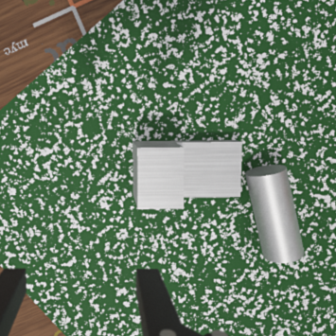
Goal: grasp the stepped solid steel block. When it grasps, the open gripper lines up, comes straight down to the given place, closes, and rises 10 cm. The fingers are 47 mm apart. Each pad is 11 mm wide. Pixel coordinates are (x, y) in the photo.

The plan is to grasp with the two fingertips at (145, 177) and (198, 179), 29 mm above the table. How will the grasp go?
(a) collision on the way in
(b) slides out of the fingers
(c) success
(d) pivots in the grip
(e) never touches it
a
